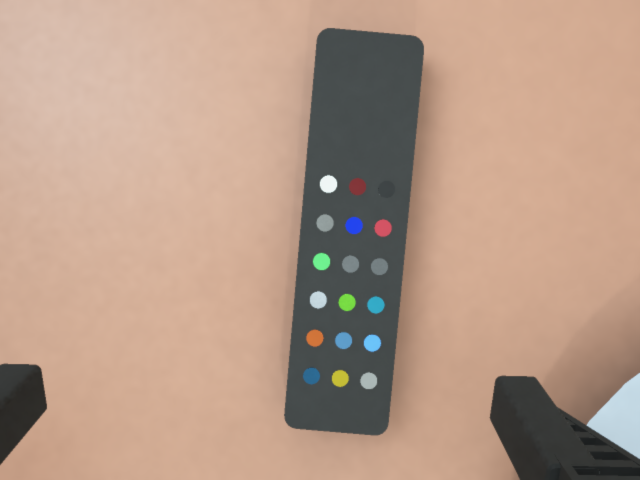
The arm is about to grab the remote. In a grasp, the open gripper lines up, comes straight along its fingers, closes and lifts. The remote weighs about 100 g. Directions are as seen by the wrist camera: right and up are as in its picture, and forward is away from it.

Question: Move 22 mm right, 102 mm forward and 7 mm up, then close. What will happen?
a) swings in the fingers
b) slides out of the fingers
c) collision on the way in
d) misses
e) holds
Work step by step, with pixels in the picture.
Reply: Open fingertips: (226, 301) and (463, 307)
Their height above the table: 12 mm
Way in: clear.
The fingers overlap it by 7 mm from their tips.
Width at the pads: 44 mm
Once gripped, the pads press on it head-on.
Weight: about 100 g
Center of mass: (351, 234)
The pads can hold that.
Answer: e
